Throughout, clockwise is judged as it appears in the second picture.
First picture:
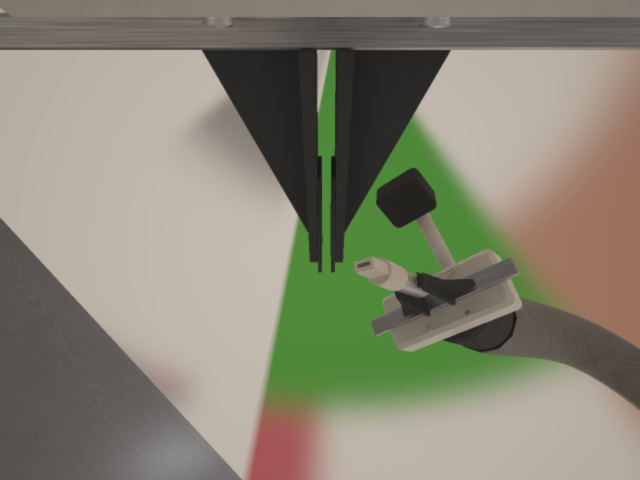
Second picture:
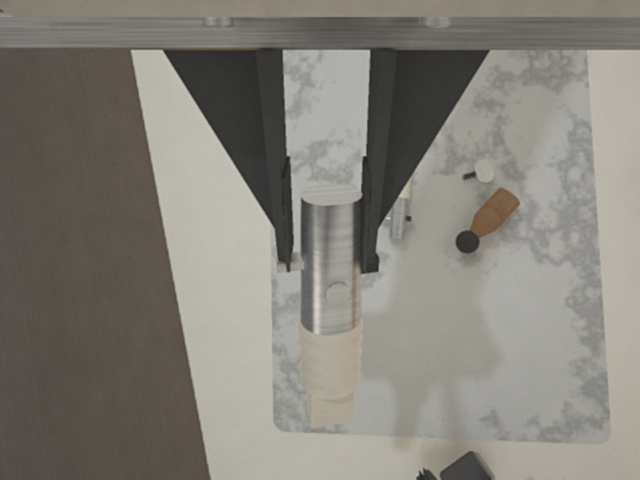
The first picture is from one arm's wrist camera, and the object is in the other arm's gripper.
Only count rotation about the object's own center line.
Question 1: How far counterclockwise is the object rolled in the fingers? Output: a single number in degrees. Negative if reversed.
13
